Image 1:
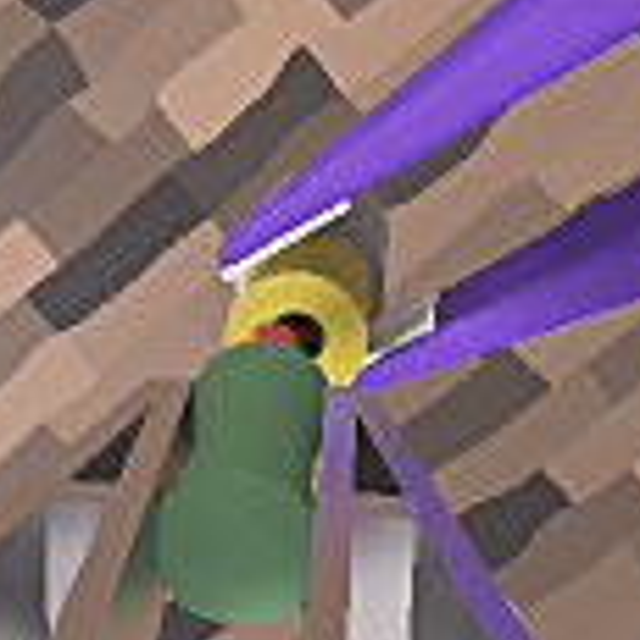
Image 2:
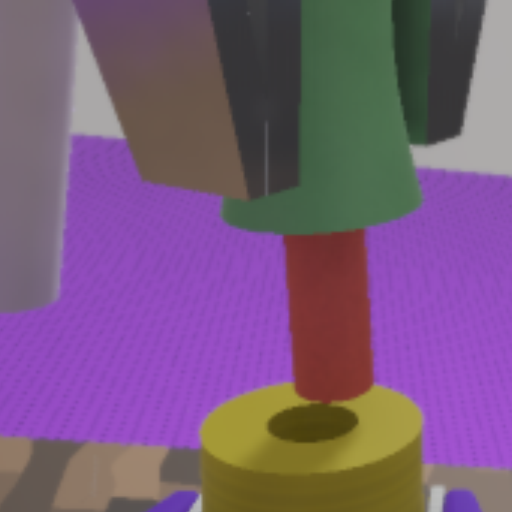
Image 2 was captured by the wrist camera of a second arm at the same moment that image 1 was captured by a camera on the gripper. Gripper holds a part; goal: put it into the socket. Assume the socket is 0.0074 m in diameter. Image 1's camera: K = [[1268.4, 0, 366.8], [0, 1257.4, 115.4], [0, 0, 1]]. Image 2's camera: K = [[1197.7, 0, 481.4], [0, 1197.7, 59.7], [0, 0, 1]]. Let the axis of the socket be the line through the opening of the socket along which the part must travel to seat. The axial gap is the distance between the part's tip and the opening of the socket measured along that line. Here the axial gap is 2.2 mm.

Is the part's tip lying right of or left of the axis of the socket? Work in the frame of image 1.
left

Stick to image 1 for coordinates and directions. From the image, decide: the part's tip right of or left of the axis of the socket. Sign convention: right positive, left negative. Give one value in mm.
-2.5

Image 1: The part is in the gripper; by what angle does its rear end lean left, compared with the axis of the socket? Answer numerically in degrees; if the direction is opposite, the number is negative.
-2

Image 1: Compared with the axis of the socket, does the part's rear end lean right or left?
right

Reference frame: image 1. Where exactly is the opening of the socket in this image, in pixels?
(296, 339)

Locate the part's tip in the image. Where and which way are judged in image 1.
(274, 345)

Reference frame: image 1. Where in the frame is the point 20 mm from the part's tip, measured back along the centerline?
(259, 426)

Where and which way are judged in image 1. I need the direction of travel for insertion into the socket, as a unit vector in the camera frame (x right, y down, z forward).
[0.05, -0.25, 0.97]

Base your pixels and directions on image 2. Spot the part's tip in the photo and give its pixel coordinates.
(334, 386)

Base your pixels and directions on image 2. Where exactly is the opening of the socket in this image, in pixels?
(312, 422)

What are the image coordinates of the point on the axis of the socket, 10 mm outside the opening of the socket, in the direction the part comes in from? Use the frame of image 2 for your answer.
(310, 303)

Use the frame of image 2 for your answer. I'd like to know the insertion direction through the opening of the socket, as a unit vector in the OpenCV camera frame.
[0.00, 0.99, 0.13]

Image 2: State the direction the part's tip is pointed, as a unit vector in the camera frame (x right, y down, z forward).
[0.04, 0.99, 0.14]

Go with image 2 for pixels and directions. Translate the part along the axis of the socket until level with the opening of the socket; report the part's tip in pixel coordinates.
(335, 412)

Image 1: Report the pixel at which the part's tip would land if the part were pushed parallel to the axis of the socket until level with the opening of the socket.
(276, 337)

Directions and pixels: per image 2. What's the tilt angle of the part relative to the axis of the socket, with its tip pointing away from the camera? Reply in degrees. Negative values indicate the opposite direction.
1

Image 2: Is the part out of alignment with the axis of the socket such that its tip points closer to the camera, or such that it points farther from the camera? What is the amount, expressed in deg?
1° farther

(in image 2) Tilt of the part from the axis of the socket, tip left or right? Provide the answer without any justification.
right

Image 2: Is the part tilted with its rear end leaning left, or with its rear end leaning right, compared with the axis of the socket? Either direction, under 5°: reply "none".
none
